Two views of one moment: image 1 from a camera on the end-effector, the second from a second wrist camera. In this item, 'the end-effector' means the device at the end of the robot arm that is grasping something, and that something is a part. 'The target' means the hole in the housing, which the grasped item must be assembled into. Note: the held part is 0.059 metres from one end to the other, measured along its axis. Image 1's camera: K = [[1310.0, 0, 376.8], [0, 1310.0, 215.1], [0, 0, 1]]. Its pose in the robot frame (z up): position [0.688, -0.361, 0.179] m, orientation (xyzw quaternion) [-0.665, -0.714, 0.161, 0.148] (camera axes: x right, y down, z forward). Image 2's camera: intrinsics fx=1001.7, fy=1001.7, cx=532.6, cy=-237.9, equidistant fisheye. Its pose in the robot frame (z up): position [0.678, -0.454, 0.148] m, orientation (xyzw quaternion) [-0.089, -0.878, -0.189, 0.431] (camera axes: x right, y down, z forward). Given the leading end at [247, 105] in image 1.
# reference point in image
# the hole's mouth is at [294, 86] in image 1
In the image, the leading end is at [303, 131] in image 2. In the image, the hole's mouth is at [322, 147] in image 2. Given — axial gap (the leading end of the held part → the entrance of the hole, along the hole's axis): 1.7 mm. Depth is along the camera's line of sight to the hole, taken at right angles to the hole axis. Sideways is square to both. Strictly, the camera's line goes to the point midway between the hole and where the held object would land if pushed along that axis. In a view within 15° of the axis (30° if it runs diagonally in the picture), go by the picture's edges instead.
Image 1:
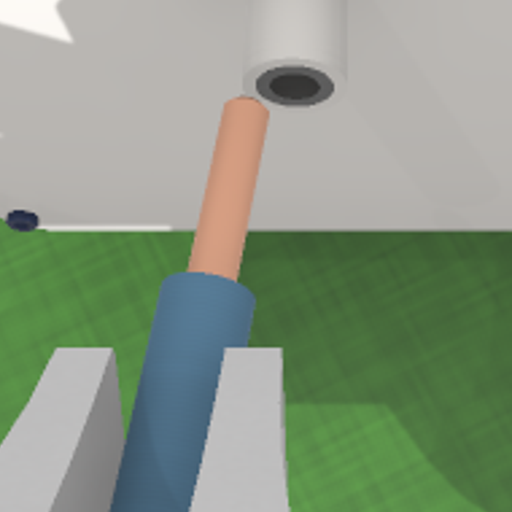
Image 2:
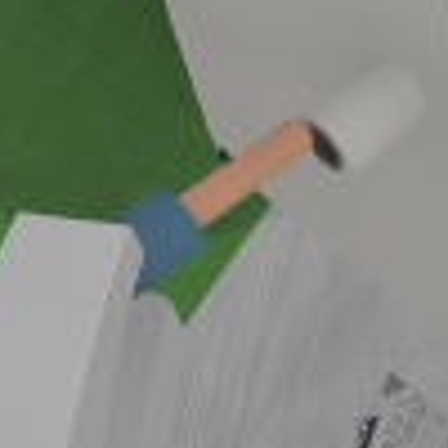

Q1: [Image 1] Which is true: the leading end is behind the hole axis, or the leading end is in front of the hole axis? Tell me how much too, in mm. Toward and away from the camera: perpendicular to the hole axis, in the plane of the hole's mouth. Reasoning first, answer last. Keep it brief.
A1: Image 1: leading end at [247, 105], hole at [294, 86]
Image 2: leading end at [303, 131], hole at [322, 147]
Let g be the gap along the axis, d the offset away from image 1's camera, and s the offset to the right in image 1
s ≈ -4.0 mm
In image 1 it looks 1.8 mm out along the axis: 0.86 g + 0.51 d + 0.01 s = 1.8
In image 2 it looks -2.7 mm across the axis (down is positive): -0.85 d + 0.53 s = -2.7
Solving: g = 1.7 mm, d = 0.7 mm
=> behind, 0.7 mm

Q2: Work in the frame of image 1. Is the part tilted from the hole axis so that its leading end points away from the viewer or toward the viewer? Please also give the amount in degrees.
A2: away, 3°

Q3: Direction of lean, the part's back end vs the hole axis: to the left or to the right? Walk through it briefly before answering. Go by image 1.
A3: Leading end at [247, 105]
30 mm back along its center line: [178, 438]
If it were straight, that would be at [231, 449]
The difference has a component of 52.4 px to the left
At about 13.4 px/mm, that's 52.4 / 13.4 = 3.9 mm
Its back end leans asin(3.9 / 30) = 7° that way, so its leading end points to the right
=> left

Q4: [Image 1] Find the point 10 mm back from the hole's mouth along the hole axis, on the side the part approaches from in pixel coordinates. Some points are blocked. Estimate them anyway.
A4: [291, 190]

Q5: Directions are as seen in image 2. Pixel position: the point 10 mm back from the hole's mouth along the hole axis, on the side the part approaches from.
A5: [257, 198]

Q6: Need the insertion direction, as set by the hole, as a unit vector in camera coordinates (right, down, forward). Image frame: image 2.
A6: [0.61, -0.38, 0.69]

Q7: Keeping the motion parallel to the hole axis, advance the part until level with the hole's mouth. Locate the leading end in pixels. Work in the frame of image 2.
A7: [314, 122]

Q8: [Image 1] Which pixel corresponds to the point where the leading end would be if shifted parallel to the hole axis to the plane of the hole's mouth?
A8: [248, 88]

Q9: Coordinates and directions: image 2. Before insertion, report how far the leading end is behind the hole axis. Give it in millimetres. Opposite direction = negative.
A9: -3.0

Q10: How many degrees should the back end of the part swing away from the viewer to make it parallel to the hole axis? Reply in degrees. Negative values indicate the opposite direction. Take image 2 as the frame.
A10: 8

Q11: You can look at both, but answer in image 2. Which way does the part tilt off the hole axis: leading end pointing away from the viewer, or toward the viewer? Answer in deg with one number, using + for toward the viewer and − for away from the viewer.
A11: -8
